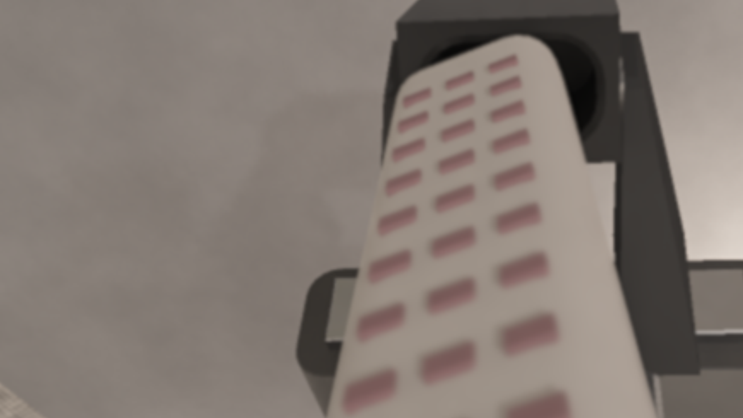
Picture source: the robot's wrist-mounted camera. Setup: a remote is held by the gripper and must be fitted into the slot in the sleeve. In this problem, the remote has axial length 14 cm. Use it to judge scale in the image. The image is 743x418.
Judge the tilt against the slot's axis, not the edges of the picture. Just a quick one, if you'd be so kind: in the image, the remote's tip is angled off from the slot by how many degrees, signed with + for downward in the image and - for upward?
-5°
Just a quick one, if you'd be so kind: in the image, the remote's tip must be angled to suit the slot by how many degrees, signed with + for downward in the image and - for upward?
+5°
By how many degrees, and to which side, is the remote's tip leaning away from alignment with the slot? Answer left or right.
5 degrees, left
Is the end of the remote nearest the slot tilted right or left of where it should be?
left
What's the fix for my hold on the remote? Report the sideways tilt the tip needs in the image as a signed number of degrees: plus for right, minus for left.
5°
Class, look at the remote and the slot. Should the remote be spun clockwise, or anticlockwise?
clockwise
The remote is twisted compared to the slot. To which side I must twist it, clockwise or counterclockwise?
Clockwise
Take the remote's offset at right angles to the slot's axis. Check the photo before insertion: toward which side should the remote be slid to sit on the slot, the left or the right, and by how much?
The right, 6 mm
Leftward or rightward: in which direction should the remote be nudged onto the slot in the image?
Rightward
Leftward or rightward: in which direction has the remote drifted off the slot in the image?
Leftward
